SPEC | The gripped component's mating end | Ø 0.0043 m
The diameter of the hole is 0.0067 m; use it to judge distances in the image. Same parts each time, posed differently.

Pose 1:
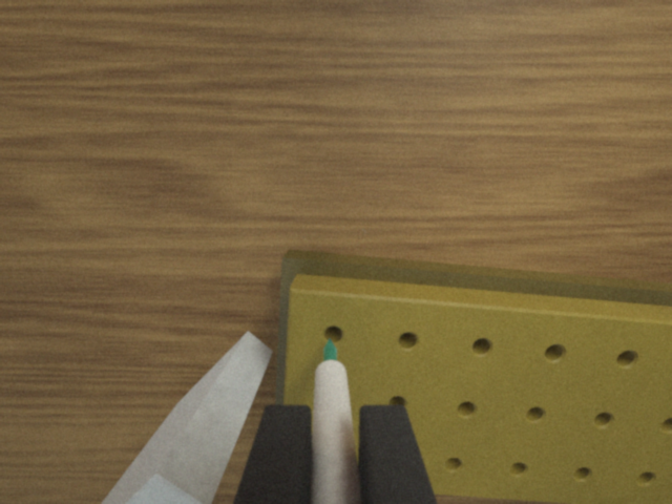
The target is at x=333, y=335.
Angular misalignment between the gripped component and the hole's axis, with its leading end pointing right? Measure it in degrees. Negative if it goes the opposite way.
-3
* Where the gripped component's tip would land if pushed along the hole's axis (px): x=329, y=335

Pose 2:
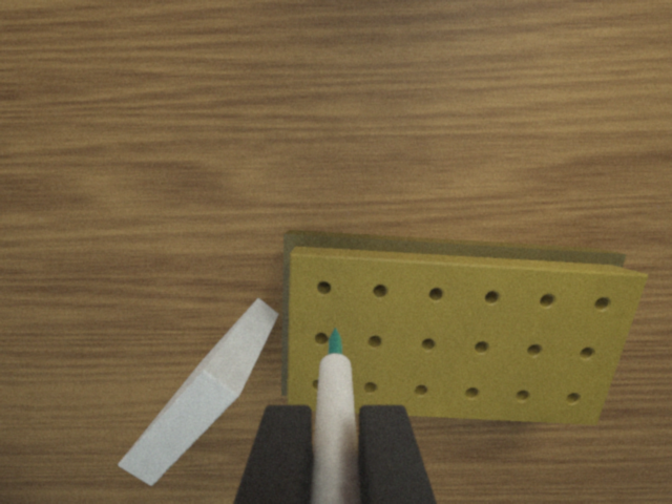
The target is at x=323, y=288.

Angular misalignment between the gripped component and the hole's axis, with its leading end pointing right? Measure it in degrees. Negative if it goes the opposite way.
-1
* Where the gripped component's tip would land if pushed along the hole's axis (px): x=335, y=290

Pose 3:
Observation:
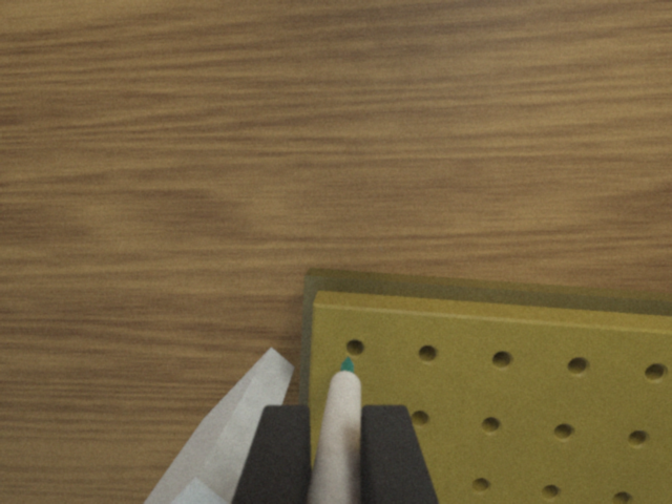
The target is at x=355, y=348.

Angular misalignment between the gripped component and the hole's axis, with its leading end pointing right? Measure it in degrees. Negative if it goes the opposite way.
3
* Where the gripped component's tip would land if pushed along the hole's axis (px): x=348, y=348

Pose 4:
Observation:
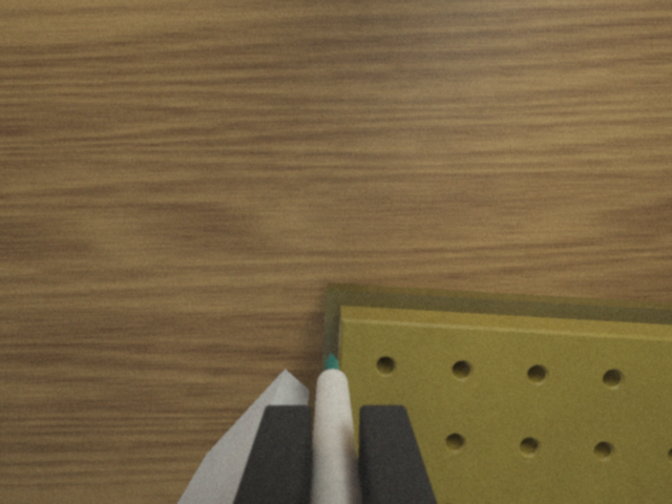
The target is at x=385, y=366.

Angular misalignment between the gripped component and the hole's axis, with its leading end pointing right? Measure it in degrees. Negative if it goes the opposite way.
-1
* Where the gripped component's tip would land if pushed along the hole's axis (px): x=331, y=353
